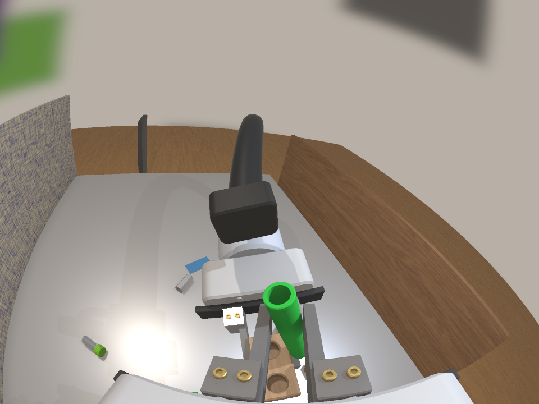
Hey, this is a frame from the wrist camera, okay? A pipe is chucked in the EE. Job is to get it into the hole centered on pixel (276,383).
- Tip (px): (299,349)
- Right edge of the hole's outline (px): (287,383)
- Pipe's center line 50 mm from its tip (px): (290,325)
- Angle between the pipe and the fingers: 66°
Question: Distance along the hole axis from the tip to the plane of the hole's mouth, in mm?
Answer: Can't tell exactly when looking along the axis: about 2 to 20 mm. A side view would settle it.
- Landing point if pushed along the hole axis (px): (298,351)
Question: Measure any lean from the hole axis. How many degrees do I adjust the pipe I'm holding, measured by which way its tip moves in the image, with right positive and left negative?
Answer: -9°
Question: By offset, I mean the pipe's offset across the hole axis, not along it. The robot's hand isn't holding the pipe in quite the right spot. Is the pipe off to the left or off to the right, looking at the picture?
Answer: It's off to the right.
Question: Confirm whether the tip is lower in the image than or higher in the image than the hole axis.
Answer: Higher
